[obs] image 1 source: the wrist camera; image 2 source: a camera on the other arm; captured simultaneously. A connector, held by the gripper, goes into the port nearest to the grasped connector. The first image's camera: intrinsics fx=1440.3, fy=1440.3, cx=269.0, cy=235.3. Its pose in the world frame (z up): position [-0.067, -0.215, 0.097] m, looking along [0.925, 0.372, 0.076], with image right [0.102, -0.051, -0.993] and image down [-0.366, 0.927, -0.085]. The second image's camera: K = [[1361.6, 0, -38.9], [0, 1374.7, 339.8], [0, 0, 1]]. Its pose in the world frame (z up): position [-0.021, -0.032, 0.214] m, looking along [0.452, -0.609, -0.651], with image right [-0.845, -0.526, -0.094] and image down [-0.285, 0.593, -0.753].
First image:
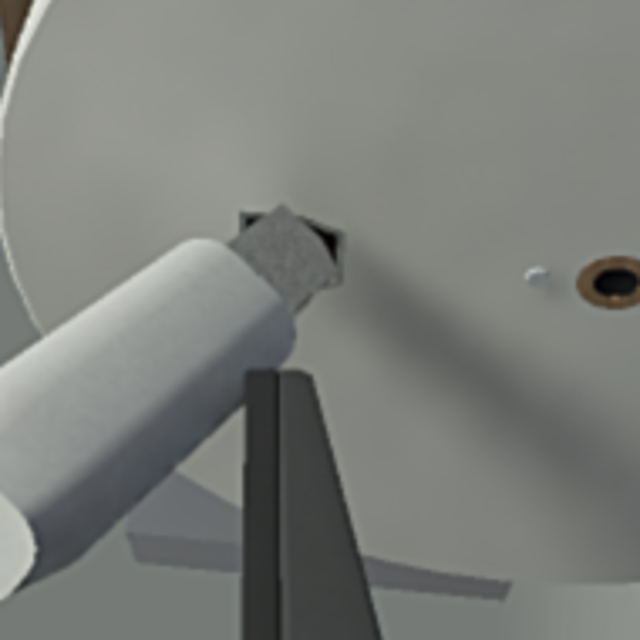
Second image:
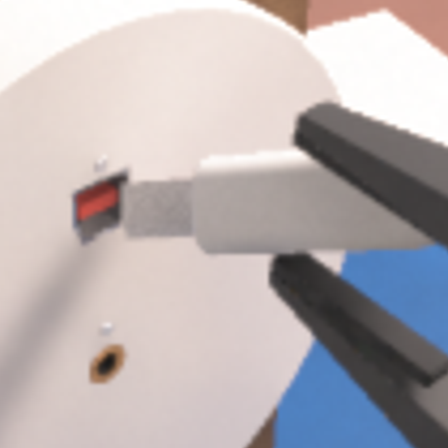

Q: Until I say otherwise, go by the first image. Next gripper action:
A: Tilt the connector's tail end 23° right and 20° farther from the camera, pivoting on its leading end. Turn it 29° counterclockwise, as seen from its tail end. Move the connector 3.1 mm farther from the camera. Then slide it straight in.
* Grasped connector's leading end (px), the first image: (290, 261)
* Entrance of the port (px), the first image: (291, 255)
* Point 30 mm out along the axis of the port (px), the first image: (250, 543)
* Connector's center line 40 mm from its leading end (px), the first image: (11, 486)
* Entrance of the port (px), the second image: (101, 207)
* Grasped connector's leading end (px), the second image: (137, 211)
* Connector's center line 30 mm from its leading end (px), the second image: (341, 199)
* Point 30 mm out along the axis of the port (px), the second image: (255, 316)
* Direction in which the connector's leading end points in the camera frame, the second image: [-0.74, -0.02, 0.67]
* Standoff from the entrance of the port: 3.7 mm
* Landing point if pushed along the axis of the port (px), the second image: (119, 199)
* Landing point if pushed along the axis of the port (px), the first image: (294, 230)
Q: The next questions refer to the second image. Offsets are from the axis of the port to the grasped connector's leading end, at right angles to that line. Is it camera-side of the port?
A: No.
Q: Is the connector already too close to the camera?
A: No
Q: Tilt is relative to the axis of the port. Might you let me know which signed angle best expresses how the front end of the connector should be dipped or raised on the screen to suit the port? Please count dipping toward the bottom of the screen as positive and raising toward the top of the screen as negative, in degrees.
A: -30°
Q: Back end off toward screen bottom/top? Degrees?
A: Toward screen top, 30°
